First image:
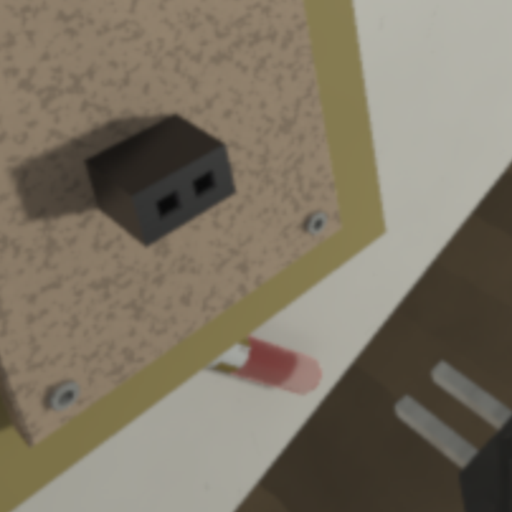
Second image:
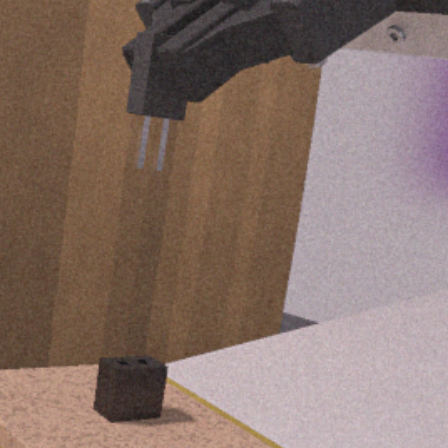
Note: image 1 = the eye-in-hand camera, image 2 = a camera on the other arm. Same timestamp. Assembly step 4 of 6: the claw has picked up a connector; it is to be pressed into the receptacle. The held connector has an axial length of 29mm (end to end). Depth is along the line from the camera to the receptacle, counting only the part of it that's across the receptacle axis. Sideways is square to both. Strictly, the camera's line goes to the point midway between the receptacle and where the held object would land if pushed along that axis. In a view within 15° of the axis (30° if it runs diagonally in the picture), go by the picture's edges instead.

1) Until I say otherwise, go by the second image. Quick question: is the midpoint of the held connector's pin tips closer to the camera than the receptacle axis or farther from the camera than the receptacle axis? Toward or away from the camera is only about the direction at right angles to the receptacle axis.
farther
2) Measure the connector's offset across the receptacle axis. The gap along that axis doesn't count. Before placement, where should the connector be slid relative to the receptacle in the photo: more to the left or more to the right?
It should be slid more to the right.
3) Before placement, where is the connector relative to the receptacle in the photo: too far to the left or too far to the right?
It's too far to the left.
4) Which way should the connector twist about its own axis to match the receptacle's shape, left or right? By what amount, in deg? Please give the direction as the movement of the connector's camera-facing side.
left, 3 degrees
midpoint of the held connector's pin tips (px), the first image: (420, 387)
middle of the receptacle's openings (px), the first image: (187, 194)
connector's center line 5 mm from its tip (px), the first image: (454, 413)
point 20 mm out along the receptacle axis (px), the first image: (280, 260)
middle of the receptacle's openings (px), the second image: (134, 362)
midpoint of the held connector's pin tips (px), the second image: (147, 168)
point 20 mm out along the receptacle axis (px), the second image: (146, 274)
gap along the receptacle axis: 42 mm
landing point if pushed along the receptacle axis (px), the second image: (122, 355)
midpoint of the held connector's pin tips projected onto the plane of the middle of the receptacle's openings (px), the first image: (195, 222)
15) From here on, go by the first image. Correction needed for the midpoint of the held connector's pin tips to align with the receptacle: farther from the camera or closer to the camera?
closer
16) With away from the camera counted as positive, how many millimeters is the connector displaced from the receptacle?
4 mm
